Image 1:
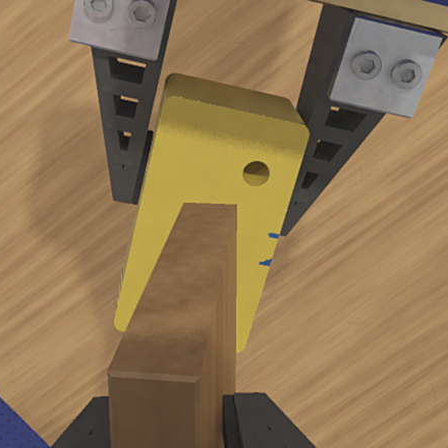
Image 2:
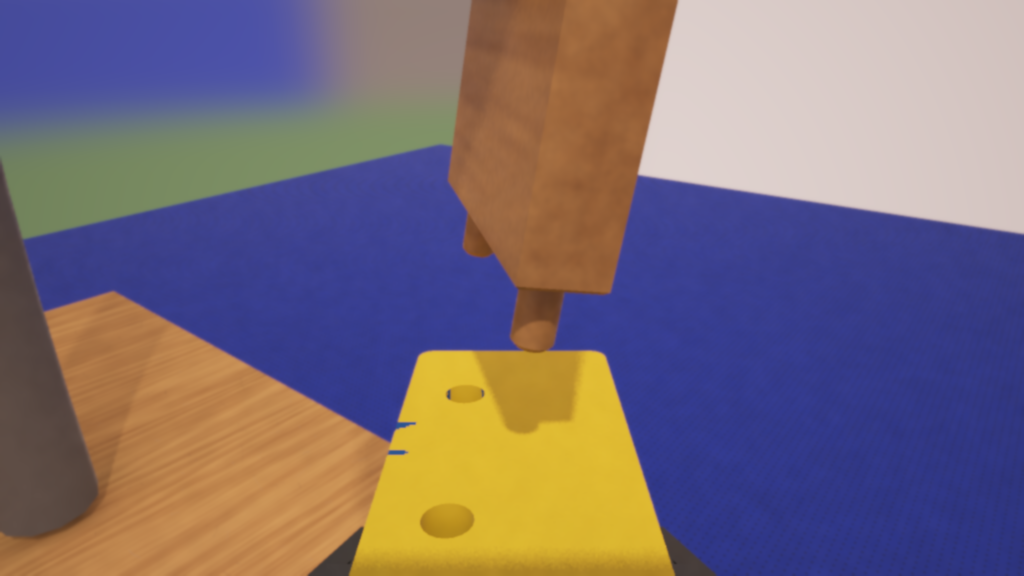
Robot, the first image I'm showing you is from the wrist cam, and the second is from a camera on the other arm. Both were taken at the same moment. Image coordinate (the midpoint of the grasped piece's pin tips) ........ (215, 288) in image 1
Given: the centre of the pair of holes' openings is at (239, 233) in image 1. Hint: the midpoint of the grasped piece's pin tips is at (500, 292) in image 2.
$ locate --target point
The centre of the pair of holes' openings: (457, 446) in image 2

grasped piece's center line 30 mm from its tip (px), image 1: (192, 387)
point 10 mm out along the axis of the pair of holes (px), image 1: (243, 257)
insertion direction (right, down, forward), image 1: [-0.01, -0.32, 0.95]
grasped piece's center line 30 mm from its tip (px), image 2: (548, 7)
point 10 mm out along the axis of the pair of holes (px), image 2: (455, 368)
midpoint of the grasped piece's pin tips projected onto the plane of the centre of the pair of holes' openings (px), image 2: (501, 432)
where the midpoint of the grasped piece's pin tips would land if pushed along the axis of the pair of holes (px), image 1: (210, 243)
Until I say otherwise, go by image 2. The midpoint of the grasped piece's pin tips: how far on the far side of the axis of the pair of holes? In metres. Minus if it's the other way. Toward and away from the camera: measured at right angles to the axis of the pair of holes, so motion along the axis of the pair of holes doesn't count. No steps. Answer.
0.003
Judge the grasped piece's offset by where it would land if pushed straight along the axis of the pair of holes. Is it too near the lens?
No
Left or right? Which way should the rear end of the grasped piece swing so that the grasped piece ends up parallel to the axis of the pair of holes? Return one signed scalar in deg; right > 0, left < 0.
-9
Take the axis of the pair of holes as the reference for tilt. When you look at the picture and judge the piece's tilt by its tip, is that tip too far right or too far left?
The tip is too far left.
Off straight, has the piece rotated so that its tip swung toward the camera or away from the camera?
Away from the camera
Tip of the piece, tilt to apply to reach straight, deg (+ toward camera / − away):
3°
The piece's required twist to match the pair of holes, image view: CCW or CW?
CW
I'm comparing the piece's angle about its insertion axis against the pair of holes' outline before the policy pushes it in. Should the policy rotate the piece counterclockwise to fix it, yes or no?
No.
